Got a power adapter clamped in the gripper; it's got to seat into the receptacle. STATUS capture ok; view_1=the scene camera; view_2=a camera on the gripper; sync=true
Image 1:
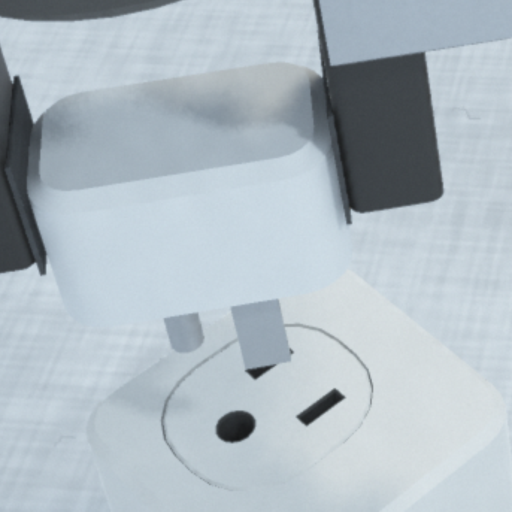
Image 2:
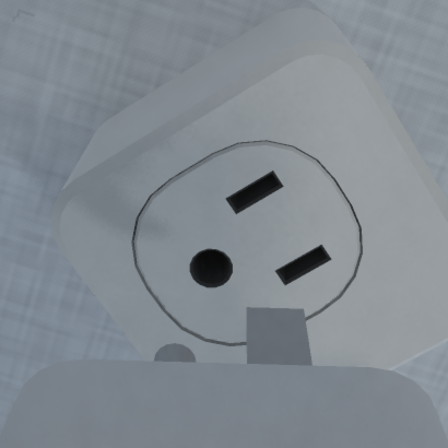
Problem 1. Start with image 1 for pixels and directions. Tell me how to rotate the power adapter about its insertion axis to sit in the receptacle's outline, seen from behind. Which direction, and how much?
Counterclockwise, 34 degrees

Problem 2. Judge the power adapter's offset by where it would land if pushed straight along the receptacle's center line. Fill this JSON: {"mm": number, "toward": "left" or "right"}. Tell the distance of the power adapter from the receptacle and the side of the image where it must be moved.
{"mm": 3.0, "toward": "right"}

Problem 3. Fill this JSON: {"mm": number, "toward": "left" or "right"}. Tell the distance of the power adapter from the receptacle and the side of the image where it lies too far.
{"mm": 3.0, "toward": "left"}

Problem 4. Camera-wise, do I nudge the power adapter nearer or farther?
farther
